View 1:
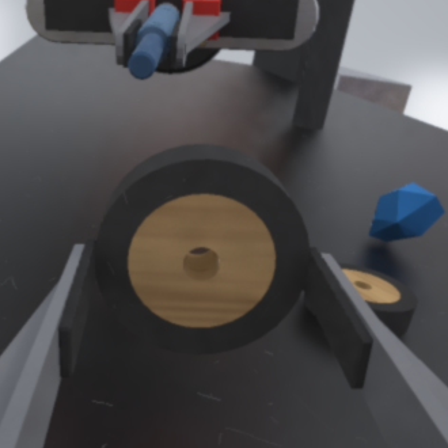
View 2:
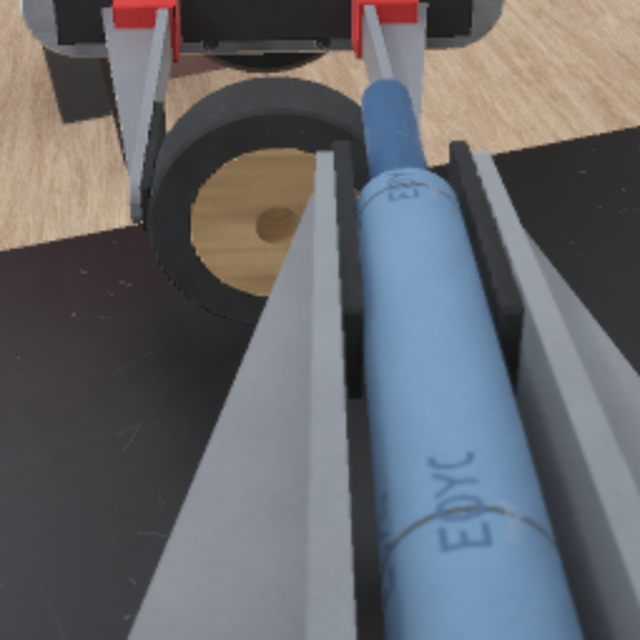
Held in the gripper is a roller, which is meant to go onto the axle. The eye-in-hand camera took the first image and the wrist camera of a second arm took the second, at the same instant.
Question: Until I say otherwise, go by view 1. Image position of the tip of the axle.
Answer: (141, 66)
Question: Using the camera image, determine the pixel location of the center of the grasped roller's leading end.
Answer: (197, 239)
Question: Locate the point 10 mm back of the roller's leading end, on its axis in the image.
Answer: (200, 255)
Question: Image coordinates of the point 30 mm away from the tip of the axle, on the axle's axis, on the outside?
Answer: (128, 91)
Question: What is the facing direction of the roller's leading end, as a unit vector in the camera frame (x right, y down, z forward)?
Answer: [0.02, -0.39, 0.92]
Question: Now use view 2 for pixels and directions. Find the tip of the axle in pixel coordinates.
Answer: (385, 100)
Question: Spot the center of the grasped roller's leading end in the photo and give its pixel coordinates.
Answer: (277, 226)
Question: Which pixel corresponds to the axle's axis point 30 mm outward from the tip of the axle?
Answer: (375, 40)
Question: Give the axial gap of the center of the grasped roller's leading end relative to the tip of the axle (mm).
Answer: 28.8 mm
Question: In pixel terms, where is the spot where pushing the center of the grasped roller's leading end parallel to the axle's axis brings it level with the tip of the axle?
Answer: (272, 307)
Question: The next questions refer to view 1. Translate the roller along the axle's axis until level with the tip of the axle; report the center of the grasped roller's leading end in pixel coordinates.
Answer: (198, 195)
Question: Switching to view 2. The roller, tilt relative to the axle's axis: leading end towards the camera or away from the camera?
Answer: Away
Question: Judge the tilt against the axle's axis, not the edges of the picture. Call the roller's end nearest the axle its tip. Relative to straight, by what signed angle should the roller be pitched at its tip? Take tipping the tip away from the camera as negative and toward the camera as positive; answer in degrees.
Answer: +4.6°
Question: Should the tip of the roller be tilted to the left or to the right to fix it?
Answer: The tip should be tilted to the left.
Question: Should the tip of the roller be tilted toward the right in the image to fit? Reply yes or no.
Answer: no
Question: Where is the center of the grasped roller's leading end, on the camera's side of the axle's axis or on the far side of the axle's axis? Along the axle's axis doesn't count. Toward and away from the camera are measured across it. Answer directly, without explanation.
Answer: Far side
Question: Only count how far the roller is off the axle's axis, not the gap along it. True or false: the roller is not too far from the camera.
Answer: False
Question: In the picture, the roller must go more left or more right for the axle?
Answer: More right
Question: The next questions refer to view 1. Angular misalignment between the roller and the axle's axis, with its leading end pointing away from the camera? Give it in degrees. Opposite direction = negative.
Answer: +4.9
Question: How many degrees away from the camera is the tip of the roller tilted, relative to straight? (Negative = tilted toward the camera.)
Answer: 4.9°
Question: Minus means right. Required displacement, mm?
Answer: 21.9 mm
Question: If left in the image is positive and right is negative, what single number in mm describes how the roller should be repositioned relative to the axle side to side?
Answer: +21.9 mm
